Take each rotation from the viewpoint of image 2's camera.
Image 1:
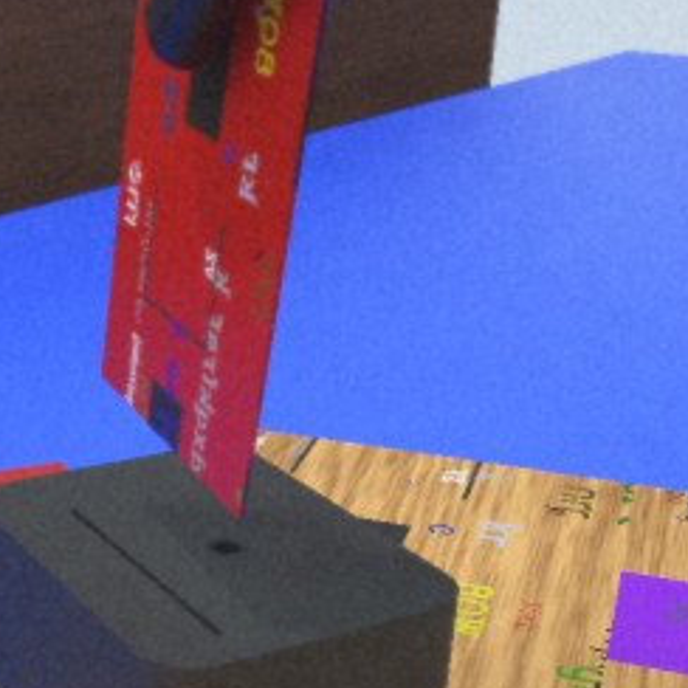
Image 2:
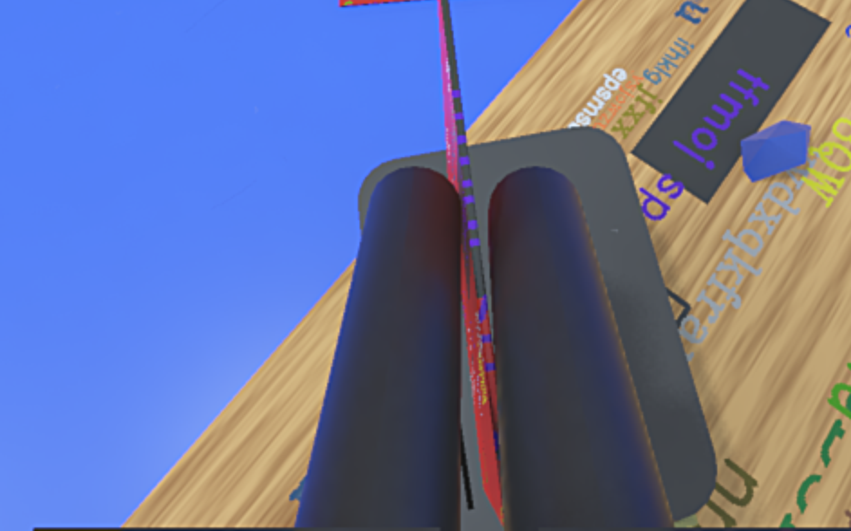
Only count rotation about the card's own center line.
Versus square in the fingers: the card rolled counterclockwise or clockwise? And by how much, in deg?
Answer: counterclockwise, 7 degrees
